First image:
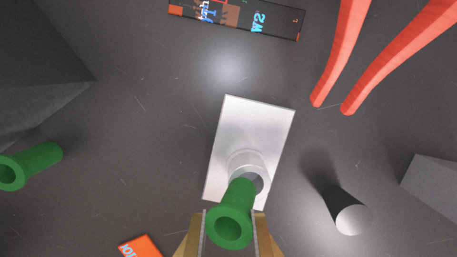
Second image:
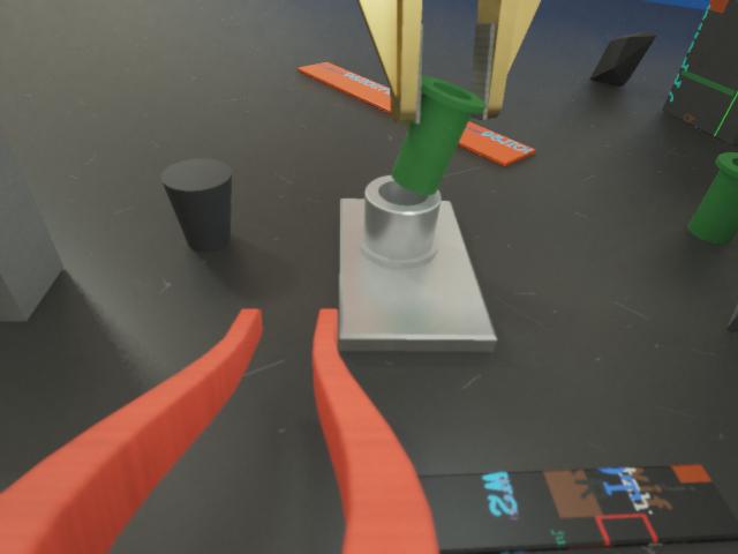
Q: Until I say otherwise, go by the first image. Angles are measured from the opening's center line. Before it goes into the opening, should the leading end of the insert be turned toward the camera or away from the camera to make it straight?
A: toward
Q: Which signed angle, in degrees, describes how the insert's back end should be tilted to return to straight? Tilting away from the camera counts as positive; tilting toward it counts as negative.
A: +3°
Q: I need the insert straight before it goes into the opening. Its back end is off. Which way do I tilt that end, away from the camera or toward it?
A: Away from the camera.
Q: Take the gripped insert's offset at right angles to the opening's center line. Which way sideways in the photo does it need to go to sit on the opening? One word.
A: right
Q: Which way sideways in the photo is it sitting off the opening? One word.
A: left
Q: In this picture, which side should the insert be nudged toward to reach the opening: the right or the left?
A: It should be nudged toward the right.
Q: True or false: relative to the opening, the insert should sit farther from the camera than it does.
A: False
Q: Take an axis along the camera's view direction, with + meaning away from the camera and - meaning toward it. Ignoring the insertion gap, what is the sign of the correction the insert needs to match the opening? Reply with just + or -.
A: -
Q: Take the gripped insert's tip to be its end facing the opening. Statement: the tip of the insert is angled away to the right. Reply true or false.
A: true
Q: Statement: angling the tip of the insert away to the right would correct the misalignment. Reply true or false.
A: false
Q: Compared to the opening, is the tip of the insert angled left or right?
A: Right.
